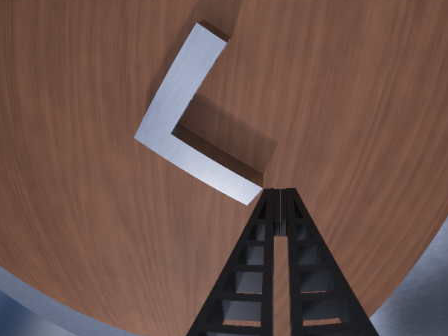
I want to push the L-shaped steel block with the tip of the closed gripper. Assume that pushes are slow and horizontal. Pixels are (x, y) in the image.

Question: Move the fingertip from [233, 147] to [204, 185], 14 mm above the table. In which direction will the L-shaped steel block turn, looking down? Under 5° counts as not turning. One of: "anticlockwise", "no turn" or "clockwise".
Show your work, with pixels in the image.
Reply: In the image, it goes mostly down.
The center of mass is at [193, 125].
The push's line passes right of the center of mass.
Pushing down, right of the center of mass, turns it clockwise.
Answer: clockwise
